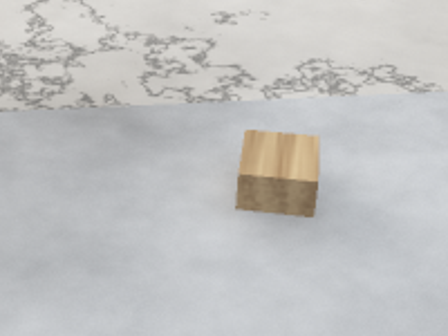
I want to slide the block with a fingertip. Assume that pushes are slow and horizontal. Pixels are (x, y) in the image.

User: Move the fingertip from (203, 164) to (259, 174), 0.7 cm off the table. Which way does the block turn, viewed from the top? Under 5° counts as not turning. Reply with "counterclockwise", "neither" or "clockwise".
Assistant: neither
